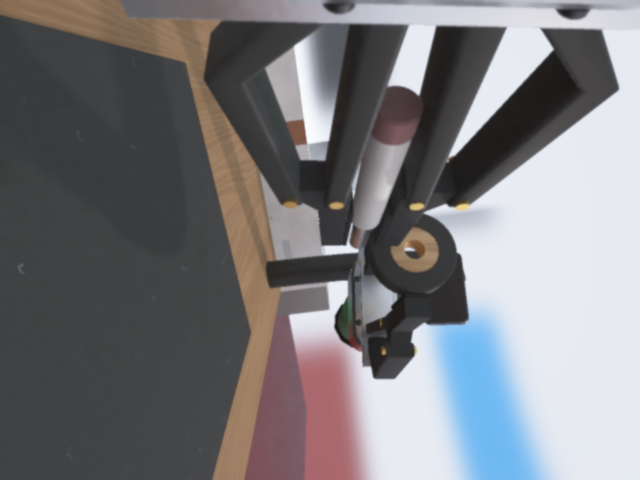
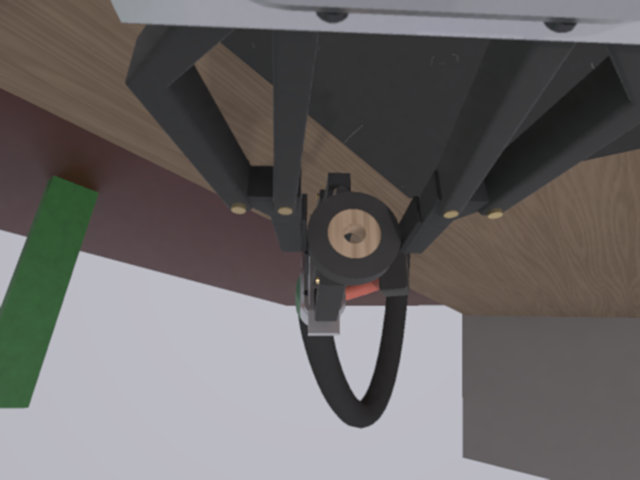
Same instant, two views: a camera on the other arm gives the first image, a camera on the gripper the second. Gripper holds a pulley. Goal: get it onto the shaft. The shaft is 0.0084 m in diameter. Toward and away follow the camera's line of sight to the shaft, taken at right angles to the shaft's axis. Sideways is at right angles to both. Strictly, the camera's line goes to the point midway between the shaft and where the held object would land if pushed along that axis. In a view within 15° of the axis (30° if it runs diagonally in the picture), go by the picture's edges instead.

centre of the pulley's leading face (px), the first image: (414, 249)
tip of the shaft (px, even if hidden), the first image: (357, 241)
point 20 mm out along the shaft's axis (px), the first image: (353, 256)
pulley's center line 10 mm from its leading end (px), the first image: (409, 256)
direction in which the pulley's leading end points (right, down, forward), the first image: [0.00, -0.35, -0.94]
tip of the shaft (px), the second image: (342, 192)
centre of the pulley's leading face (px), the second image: (351, 242)
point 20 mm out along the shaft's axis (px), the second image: (347, 168)
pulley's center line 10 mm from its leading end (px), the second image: (353, 234)
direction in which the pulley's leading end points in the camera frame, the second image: [-0.06, 0.36, 0.93]
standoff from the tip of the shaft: 0.001 m
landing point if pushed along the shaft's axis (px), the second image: (350, 243)
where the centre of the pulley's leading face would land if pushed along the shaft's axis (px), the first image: (415, 248)

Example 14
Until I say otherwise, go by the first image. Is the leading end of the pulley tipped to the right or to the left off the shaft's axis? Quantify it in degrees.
1° left

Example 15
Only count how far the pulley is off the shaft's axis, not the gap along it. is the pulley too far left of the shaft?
no

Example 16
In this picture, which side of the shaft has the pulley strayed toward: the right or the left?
It has strayed toward the right.

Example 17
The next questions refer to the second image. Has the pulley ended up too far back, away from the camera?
No

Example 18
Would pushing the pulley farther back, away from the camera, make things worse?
No

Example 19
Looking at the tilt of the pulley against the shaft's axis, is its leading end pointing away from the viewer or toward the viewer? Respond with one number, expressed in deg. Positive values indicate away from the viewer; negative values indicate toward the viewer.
2
